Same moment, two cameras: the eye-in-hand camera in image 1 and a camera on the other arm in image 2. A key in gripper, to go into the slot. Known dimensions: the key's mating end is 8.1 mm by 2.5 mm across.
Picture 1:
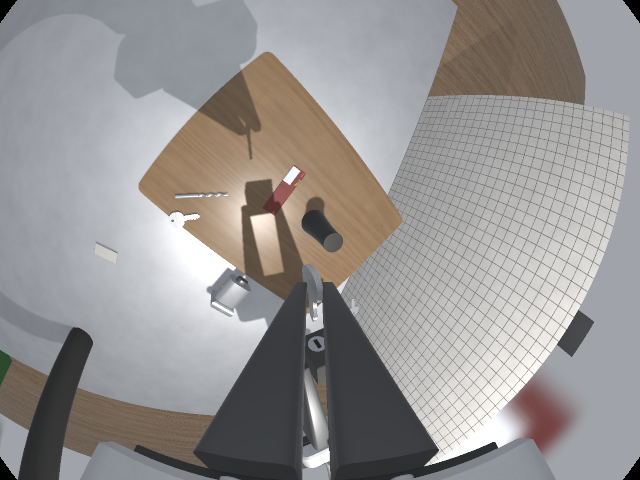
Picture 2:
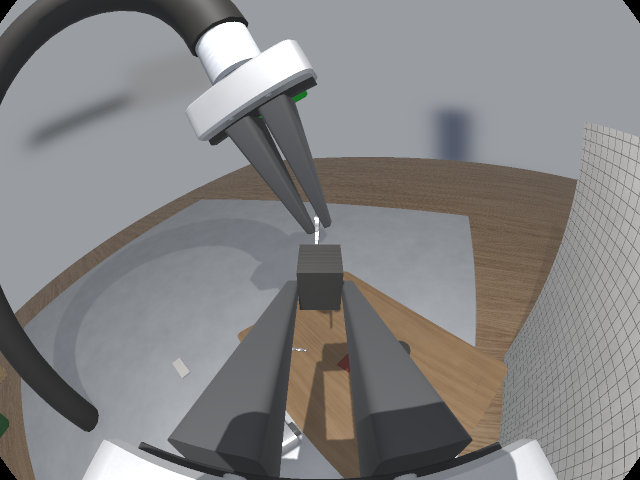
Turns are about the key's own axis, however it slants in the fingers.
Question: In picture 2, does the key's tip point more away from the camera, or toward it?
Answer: toward
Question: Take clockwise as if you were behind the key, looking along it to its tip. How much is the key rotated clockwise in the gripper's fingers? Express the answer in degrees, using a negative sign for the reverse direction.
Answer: -25
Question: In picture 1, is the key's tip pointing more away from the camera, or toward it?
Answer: away
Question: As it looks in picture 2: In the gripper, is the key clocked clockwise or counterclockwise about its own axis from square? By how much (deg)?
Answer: 25° clockwise
